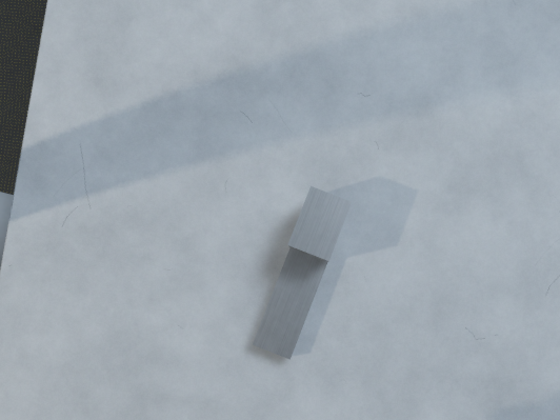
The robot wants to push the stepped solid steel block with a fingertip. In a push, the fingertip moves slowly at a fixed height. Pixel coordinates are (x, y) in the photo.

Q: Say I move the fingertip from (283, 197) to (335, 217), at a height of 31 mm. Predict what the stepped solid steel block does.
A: It slides, and turns clockwise by about 30° (seen from above).
